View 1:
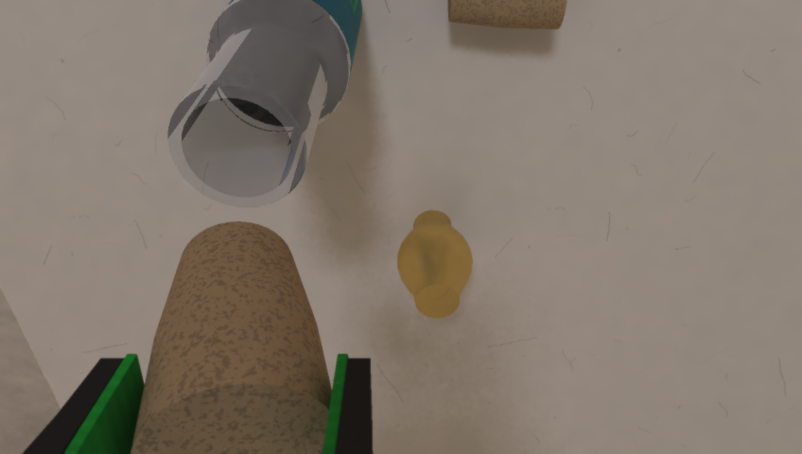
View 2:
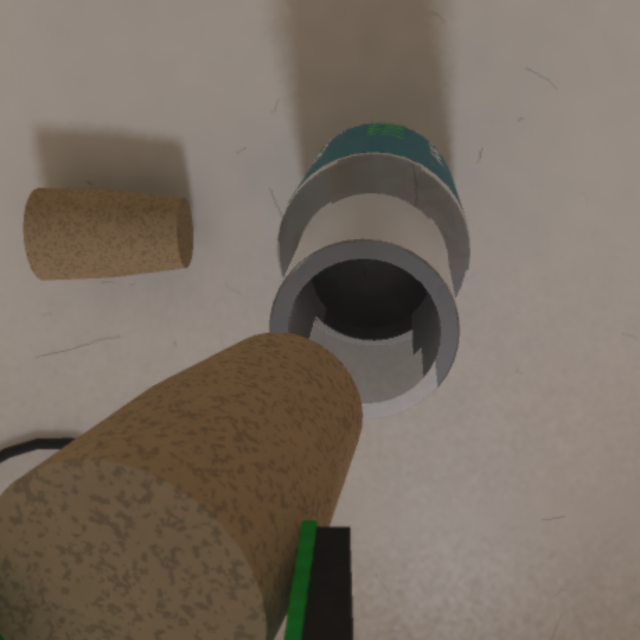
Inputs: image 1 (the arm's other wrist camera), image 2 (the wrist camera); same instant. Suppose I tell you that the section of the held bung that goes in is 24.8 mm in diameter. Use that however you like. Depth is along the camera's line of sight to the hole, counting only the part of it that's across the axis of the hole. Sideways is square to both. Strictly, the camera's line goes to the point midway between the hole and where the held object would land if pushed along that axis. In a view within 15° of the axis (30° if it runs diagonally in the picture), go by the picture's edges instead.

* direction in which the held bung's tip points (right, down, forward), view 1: [-0.23, -0.54, 0.81]
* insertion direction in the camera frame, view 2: [0.00, -0.32, 0.95]

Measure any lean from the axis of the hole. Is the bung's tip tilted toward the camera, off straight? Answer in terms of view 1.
No.

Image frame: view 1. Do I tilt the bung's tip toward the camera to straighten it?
Yes.
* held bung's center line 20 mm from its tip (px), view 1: (239, 344)
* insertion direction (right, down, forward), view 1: [0.00, -0.56, 0.83]
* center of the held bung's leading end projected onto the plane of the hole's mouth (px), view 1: (275, 164)
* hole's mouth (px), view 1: (237, 150)
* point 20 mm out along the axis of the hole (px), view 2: (359, 377)
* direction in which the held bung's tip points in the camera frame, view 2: [0.23, -0.32, 0.92]
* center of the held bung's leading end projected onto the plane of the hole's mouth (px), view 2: (313, 312)

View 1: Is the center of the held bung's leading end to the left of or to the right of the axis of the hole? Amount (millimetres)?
9 mm right

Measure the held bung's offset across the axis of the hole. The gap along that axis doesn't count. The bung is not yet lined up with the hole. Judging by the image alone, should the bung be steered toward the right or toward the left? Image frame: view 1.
Toward the left
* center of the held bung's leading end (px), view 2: (285, 408)
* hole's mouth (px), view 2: (364, 333)
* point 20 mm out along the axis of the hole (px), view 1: (215, 194)

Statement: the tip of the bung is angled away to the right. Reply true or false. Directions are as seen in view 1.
false

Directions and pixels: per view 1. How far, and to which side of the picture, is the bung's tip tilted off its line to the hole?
11° to the left
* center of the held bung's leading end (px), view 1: (237, 267)
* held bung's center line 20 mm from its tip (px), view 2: (220, 483)

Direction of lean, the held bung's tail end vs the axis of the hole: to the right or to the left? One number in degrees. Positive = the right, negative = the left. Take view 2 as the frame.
-13

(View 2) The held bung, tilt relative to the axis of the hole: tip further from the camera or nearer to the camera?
nearer

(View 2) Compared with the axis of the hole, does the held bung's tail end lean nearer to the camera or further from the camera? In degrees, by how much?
3° further

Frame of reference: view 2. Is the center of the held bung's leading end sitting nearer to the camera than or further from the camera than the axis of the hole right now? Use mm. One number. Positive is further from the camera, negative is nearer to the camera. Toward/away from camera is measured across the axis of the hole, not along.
-2
